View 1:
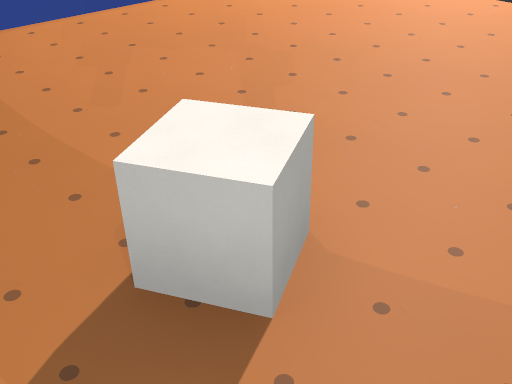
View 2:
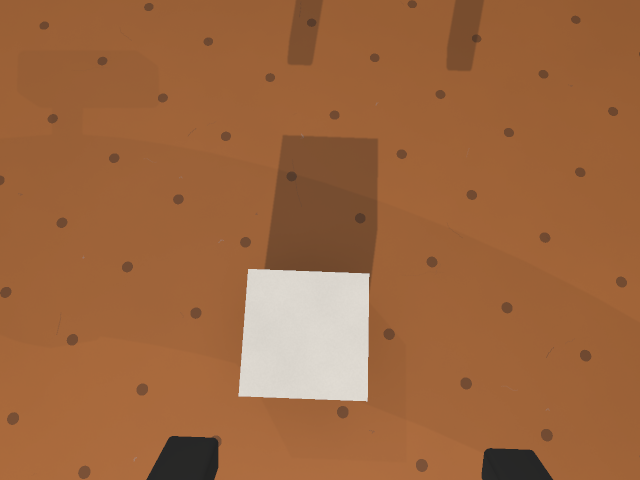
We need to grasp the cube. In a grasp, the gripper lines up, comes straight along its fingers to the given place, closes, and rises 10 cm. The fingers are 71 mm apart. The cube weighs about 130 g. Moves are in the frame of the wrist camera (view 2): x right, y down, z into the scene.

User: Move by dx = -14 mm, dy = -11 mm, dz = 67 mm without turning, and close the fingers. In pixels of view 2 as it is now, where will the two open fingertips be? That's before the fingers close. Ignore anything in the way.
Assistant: (221, 349) and (391, 356)

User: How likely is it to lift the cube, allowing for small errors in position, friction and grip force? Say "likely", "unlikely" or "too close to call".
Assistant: unlikely
